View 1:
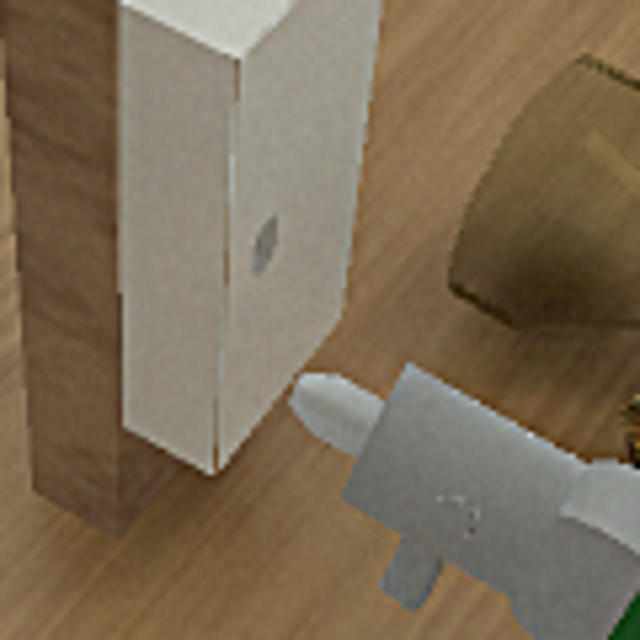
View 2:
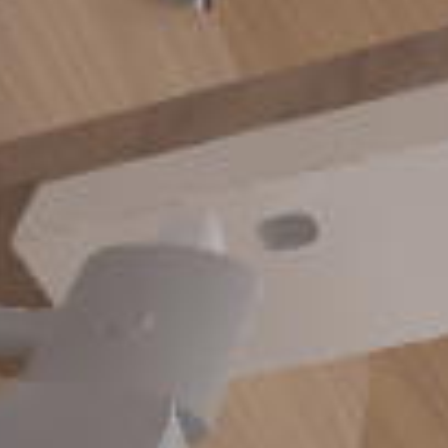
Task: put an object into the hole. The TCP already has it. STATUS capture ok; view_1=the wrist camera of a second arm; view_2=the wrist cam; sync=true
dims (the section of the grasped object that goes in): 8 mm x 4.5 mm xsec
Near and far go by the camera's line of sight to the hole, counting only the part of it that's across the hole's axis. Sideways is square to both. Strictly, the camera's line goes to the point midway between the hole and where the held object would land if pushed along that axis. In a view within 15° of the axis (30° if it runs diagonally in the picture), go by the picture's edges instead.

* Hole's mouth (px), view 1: (264, 247)
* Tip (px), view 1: (296, 388)
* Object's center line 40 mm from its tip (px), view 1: (613, 570)
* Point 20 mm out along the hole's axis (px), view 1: (415, 325)
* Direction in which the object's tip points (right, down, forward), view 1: [-0.86, -0.49, 0.15]
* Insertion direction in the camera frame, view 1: [-0.85, -0.44, 0.28]
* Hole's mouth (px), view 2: (287, 232)
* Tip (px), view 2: (200, 217)
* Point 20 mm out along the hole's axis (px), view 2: (263, 329)
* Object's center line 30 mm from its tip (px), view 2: (113, 406)
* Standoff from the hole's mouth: 12.2 mm
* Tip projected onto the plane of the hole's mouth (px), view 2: (218, 162)
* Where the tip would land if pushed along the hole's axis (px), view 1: (204, 339)
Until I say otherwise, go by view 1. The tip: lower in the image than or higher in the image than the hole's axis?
Lower
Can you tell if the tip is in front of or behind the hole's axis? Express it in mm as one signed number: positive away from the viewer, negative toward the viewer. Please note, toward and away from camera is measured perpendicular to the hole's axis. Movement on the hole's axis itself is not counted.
-3.7
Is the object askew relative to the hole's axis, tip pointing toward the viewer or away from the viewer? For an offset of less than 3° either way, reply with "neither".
Toward
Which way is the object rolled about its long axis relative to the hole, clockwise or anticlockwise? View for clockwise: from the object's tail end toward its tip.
Clockwise
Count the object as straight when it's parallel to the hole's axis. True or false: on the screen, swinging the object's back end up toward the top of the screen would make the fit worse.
False
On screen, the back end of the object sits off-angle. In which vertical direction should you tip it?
Up
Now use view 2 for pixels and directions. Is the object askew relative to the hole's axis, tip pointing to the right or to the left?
Right
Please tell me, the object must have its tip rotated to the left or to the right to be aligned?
To the left.
